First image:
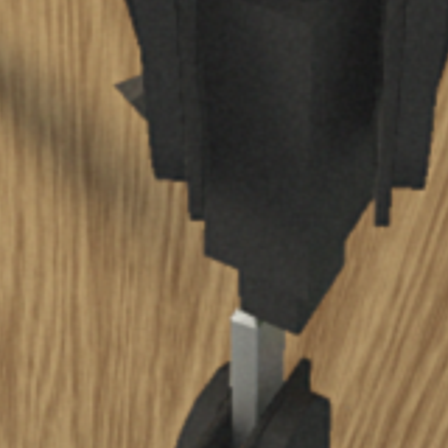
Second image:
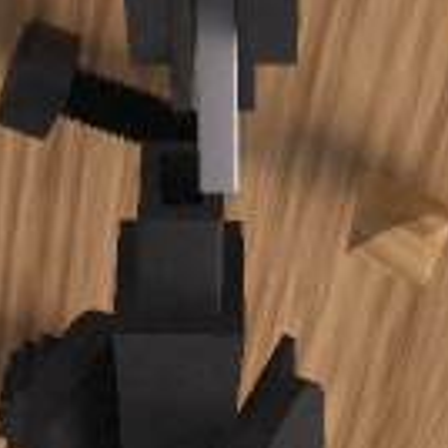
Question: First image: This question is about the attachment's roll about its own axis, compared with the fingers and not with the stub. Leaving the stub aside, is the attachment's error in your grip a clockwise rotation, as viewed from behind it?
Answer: Yes
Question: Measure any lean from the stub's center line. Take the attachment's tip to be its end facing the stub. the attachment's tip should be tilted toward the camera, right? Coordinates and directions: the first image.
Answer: yes
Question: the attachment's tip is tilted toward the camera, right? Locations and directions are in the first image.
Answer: no
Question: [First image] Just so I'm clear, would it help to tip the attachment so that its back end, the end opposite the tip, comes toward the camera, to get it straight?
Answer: No
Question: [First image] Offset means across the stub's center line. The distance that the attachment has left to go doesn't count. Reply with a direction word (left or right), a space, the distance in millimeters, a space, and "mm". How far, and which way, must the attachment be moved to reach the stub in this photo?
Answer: left 3.6 mm
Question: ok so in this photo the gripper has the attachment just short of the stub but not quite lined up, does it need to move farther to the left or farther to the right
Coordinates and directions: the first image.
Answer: farther to the left
